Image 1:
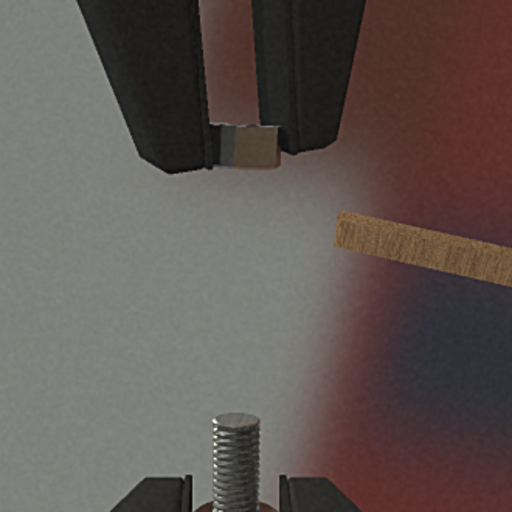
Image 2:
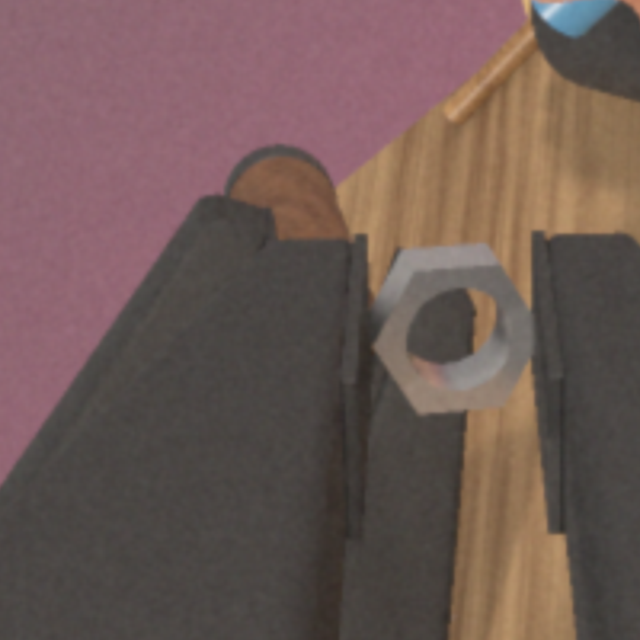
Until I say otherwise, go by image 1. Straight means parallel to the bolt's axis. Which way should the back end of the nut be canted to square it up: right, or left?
It should be canted left.
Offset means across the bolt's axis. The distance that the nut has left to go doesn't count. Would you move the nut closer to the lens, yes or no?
Yes
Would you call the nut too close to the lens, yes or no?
No
